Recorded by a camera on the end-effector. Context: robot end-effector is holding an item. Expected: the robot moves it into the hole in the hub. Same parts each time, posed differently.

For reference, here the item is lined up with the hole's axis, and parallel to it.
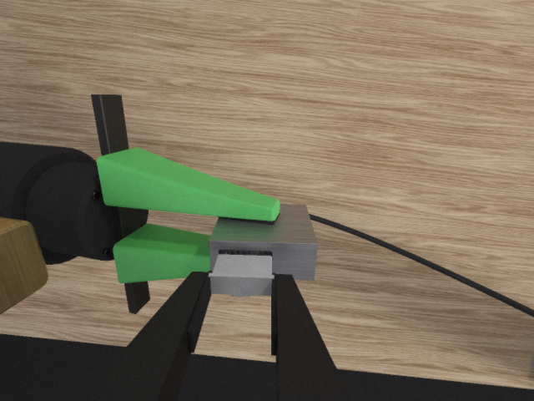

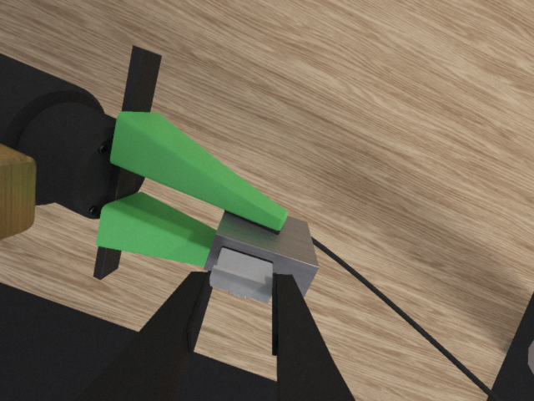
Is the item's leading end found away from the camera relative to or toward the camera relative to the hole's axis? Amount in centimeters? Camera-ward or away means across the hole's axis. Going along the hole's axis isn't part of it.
Away, 0.01 cm

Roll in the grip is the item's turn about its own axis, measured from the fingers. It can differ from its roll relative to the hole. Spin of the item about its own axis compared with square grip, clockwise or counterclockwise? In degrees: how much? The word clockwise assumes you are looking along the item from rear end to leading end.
Clockwise, 18.3°

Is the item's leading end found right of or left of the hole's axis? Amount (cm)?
0.00 cm

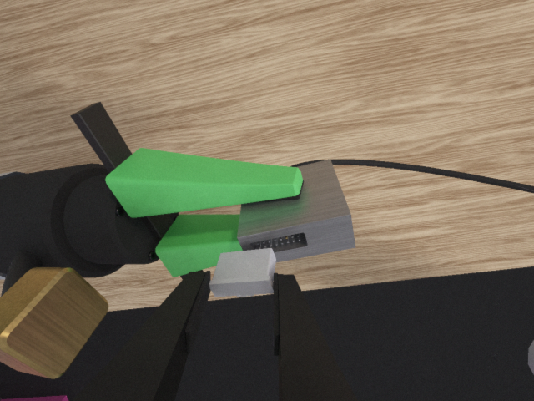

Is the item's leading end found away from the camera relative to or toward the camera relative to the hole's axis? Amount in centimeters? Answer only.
Away, 0.43 cm

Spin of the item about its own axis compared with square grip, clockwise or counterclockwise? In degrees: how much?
Counterclockwise, 16.8°

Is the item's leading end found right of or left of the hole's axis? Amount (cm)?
Left, 1.28 cm

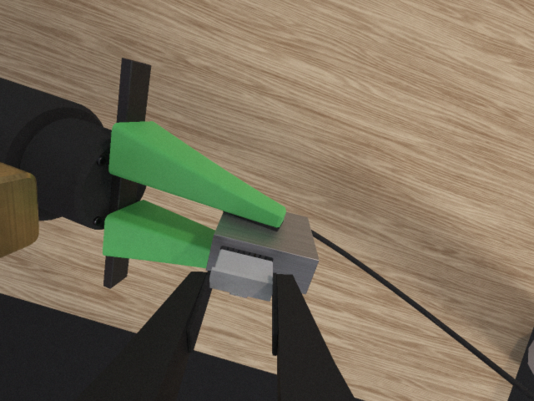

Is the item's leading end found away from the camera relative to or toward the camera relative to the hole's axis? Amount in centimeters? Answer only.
0.00 cm

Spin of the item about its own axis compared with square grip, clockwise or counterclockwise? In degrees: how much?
Clockwise, 13.6°

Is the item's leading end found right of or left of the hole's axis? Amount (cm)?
0.00 cm

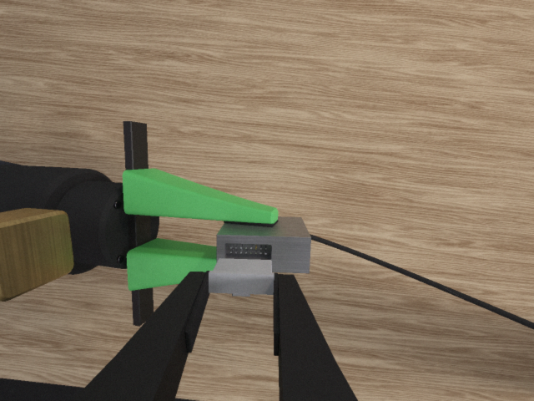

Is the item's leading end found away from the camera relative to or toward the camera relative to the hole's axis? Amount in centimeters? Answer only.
Away, 0.01 cm

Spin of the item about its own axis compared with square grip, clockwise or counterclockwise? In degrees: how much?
0.0°

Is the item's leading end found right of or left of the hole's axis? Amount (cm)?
0.00 cm
